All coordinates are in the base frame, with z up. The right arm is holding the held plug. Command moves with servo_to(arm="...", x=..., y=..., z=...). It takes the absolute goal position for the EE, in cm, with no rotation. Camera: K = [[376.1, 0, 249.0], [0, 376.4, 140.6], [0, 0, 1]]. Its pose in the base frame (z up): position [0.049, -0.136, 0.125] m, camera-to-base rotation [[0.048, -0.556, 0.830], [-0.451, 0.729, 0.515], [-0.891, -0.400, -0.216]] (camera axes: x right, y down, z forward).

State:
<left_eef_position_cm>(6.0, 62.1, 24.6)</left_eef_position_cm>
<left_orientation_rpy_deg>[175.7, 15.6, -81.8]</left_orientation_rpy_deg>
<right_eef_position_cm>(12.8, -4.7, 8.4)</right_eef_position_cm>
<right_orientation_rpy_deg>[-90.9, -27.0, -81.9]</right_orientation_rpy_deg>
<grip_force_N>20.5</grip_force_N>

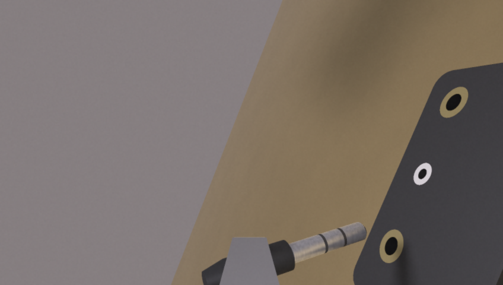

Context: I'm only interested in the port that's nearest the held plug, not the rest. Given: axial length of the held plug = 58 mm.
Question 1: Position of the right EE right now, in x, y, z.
(12.8, -4.7, 8.4)
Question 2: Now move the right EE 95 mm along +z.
servo_to(arm="right", x=12.8, y=-4.7, z=17.9)
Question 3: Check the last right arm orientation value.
[-90.9, -27.0, -81.9]
